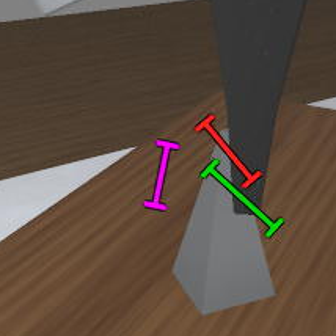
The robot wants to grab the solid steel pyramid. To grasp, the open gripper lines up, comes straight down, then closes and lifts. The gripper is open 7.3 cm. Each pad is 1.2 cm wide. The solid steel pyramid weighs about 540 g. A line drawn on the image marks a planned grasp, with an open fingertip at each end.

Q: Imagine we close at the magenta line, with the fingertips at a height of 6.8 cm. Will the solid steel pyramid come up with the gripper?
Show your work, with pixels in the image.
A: Open fingertips: (155, 205) and (167, 144)
Way in: clear.
Between the pads: nothing. They close 1.8 cm to the side of it.
Answer: No
